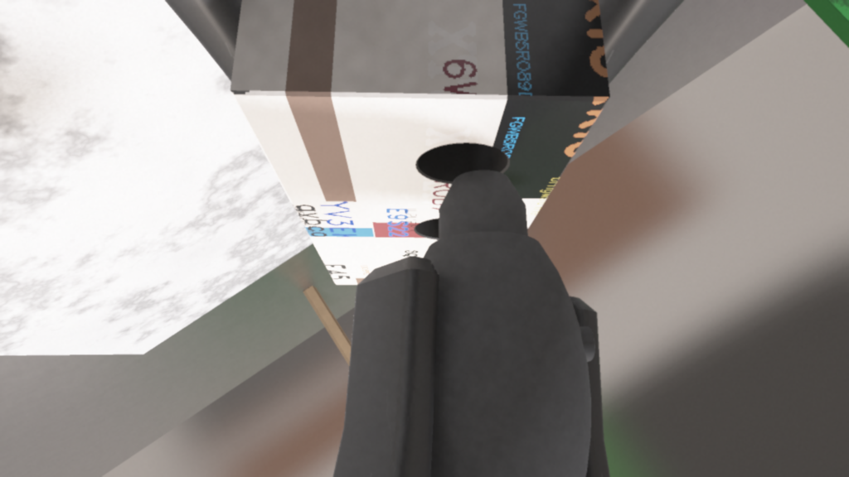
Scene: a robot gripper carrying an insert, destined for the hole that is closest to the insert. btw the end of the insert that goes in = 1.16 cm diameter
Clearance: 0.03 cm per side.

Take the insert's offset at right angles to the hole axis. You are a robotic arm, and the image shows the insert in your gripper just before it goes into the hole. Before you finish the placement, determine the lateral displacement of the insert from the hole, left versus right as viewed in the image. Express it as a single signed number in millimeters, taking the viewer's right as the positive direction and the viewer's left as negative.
+2.4 mm
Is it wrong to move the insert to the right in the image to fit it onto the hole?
Yes
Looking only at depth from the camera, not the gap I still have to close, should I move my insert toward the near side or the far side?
Toward the near side.
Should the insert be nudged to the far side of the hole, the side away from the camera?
No
